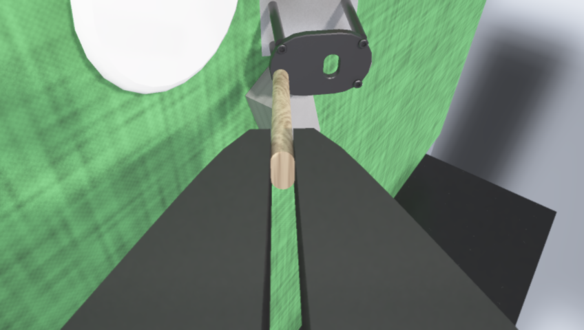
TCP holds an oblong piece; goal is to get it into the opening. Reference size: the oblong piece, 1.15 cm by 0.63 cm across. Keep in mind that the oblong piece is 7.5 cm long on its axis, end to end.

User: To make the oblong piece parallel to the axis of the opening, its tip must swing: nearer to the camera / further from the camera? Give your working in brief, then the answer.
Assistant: Tip at (280, 83)
50 mm back along its center line: (281, 132)
If it were straight, that would be at (298, 173)
The difference has a component of 36.7 px nearer to the camera
At about 2.12 px/mm, that's 36.7 / 2.12 = 17.3 mm
Its tail end leans asin(17.3 / 50) = 20° that way, so its tip points further from the camera
So: nearer
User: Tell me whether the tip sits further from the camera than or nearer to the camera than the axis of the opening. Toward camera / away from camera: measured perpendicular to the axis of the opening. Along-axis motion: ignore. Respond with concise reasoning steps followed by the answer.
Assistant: Tip at (280, 83), opening at (331, 66)
Gap along the axis ≈ 15.6 mm
Pushed straight in, it lands at (276, 61)
Its miss has a component of 20.1 px nearer to the camera
Scale that way ≈ 1.87 px/mm
Offset = 20.1 / 1.87 = 10.7 mm
So: nearer
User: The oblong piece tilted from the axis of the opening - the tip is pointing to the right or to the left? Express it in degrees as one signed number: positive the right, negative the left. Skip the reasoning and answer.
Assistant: 1
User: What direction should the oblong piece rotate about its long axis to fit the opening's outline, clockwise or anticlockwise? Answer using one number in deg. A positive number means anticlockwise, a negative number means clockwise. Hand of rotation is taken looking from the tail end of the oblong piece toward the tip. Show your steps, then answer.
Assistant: Across its tip, its midline runs from (273, 83) to (288, 83)
Matched to the opening, that would run from (273, 83) to (288, 82)
So it's rolled about 1° clockwise
So: 1
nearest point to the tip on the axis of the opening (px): (338, 88)
